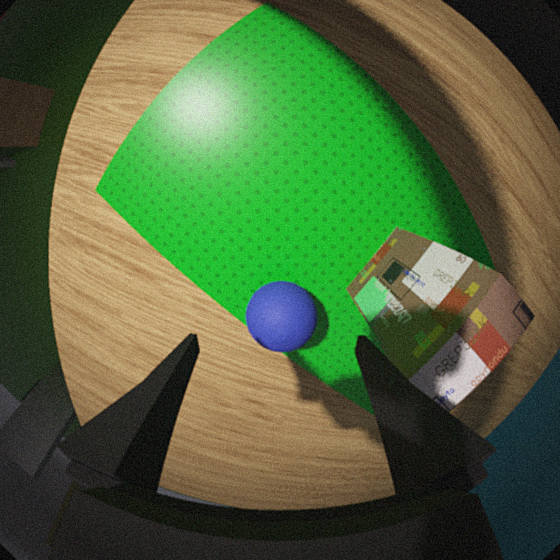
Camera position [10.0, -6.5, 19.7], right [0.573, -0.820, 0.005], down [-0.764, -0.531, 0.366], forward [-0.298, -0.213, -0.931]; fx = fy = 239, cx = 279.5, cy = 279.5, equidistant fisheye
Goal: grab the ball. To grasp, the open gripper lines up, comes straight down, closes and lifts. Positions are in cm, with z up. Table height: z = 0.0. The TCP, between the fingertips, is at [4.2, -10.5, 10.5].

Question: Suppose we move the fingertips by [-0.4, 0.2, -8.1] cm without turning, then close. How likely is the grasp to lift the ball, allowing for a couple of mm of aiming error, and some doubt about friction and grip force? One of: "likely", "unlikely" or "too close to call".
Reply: unlikely
